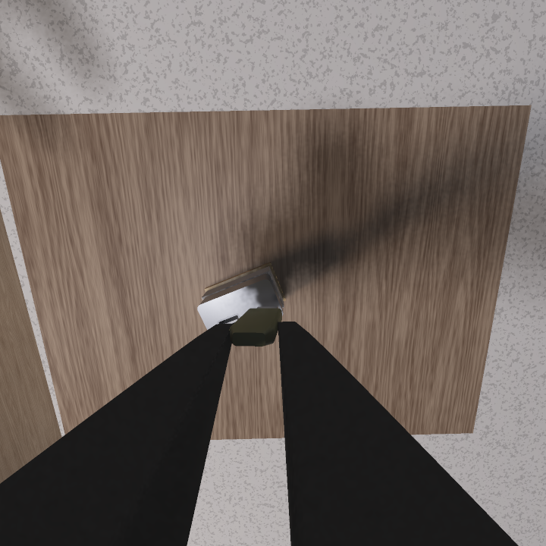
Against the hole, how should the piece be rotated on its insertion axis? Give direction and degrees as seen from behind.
Anticlockwise 20°
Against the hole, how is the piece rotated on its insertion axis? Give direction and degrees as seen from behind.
Clockwise 20°
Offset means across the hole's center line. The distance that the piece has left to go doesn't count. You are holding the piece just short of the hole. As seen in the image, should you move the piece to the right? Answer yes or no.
No
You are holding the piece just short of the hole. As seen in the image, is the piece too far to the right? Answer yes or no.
Yes
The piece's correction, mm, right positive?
-21 mm
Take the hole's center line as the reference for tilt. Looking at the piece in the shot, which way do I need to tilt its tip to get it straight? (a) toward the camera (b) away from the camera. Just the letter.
a
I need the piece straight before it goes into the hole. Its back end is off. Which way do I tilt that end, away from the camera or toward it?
Away from the camera.
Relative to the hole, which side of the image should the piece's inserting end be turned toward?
Left
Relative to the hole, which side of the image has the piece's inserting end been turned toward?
Right
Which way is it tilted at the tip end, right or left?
right
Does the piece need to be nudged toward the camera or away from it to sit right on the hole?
Away from it
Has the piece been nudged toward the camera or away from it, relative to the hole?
Toward it
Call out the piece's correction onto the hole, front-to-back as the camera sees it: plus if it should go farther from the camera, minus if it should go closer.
+15 mm
